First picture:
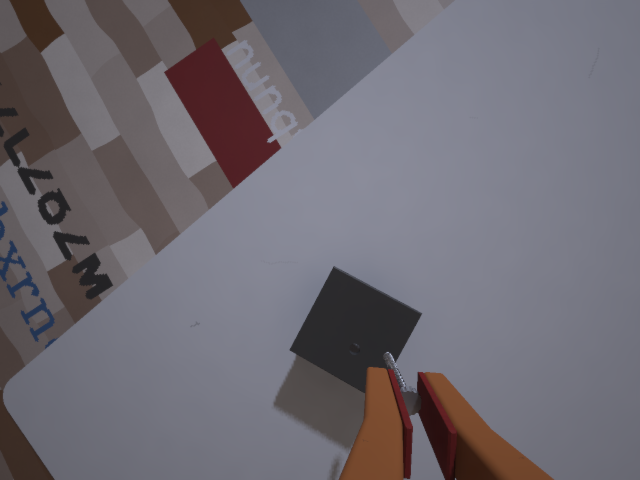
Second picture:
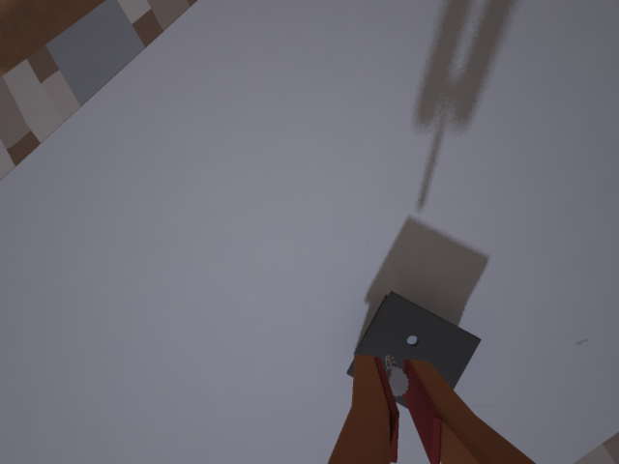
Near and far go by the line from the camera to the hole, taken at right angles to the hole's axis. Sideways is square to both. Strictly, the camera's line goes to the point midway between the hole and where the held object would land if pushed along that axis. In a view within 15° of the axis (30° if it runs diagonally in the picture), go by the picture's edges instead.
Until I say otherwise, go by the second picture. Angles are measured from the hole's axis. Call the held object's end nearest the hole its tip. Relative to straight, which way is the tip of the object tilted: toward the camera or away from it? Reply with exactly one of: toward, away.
away
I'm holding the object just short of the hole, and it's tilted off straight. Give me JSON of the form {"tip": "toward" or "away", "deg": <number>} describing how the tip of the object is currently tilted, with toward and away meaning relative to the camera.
{"tip": "away", "deg": 10}
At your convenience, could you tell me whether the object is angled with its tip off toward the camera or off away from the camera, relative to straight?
Away
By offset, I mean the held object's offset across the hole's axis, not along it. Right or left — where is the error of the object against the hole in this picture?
Left
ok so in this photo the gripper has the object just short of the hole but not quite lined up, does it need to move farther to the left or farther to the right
farther to the right
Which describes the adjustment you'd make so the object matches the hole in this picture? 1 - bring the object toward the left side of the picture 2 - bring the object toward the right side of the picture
2
